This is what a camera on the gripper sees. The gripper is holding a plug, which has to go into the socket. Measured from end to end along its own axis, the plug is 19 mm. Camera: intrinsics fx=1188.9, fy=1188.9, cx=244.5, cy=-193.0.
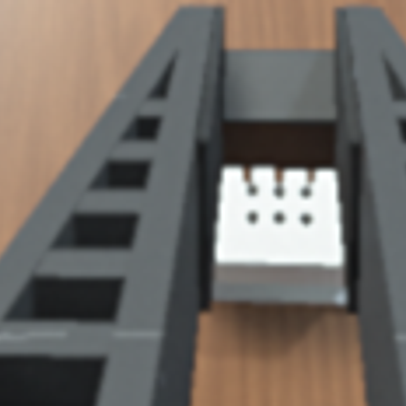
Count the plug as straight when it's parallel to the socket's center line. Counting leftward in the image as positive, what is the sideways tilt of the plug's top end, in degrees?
3°

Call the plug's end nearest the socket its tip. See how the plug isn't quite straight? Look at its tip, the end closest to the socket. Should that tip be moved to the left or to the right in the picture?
Left

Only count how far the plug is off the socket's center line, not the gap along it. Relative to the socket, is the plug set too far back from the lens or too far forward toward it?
Too far forward toward the lens, 4 mm.

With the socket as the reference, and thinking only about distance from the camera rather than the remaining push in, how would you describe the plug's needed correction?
Further from the camera

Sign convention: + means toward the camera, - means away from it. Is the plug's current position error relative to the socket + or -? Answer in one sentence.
The error is +.

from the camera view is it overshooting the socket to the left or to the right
to the left

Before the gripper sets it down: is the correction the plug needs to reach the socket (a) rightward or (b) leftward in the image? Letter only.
a

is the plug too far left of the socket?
yes
